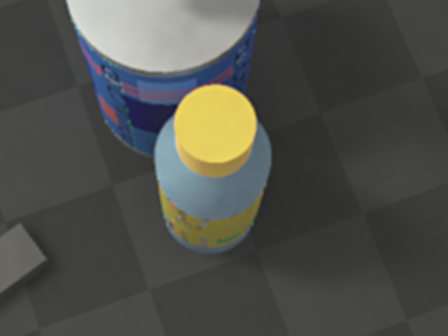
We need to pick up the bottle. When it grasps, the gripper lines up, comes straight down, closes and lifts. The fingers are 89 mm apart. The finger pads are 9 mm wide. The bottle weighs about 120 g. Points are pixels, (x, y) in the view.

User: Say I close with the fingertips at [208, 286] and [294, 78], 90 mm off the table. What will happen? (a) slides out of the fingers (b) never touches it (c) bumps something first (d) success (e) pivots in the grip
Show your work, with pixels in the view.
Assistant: Way in: clear.
The fingers overlap it by 33 mm from their tips.
They meet a corner or a slope.
That's too steep for friction to hold.
Answer: a
